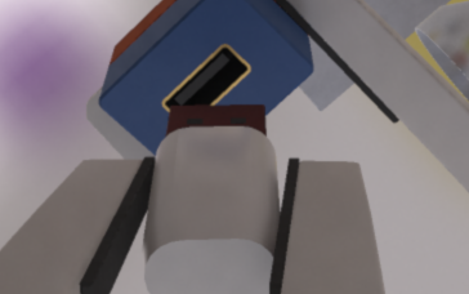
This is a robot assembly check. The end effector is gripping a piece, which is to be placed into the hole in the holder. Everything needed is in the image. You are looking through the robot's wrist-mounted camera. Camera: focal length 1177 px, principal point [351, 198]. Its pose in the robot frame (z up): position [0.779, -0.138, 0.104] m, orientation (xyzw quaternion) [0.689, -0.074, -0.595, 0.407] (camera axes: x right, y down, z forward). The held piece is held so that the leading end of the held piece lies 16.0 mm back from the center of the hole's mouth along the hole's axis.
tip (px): [218, 120]
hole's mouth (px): [206, 86]
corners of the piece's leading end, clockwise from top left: [169, 105], [265, 103], [265, 136], [171, 138]
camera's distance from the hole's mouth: 16.7 cm
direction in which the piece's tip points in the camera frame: [-0.09, -0.43, 0.90]
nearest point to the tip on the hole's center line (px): [203, 130]
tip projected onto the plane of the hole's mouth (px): [220, 77]

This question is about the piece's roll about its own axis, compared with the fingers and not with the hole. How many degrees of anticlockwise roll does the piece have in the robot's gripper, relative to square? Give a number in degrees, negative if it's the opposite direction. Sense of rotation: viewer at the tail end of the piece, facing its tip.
0

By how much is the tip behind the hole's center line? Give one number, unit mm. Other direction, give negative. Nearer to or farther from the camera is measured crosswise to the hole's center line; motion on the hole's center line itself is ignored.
-1

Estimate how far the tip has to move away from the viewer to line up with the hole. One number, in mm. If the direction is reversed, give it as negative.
1

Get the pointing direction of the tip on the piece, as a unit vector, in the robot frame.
[-0.98, -0.09, -0.18]

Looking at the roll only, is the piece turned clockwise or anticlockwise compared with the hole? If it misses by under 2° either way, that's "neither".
clockwise

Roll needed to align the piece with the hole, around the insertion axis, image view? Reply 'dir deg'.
ccw 43

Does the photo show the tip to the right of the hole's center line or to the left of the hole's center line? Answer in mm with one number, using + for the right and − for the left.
2

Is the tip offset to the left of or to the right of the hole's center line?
right

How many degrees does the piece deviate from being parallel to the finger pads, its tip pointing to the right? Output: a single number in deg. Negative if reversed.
-5

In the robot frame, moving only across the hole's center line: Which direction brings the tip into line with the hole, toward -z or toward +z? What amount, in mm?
+z, 2 mm

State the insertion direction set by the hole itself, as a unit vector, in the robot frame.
[-0.98, -0.09, -0.18]
